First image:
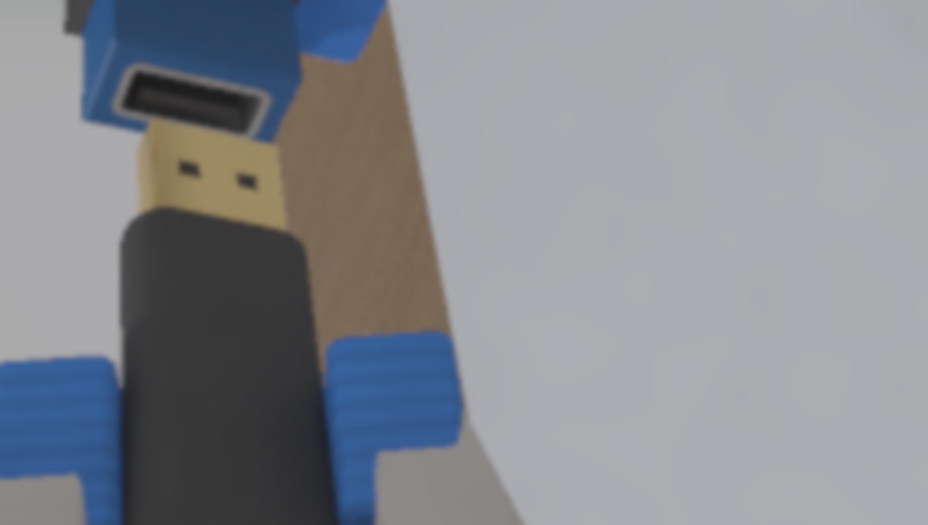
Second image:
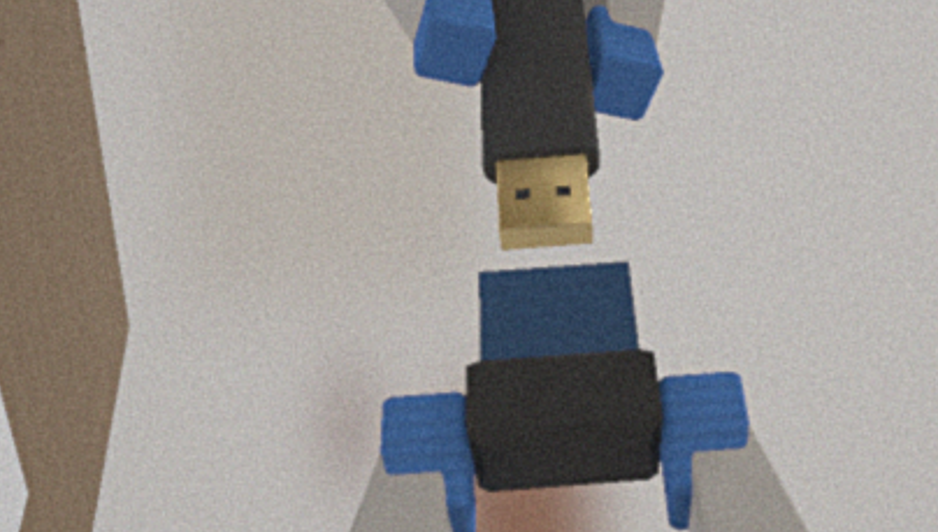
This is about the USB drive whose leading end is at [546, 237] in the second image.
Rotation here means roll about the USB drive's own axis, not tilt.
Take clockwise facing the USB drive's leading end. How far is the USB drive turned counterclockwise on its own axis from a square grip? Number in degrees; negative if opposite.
22

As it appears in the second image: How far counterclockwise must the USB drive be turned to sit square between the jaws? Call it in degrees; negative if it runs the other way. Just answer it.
-22

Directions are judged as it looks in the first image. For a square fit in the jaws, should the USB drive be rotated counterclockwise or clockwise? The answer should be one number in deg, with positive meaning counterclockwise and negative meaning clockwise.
22

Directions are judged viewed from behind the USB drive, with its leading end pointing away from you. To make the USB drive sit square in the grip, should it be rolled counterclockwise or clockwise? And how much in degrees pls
22 degrees counterclockwise

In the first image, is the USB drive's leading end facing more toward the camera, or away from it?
away
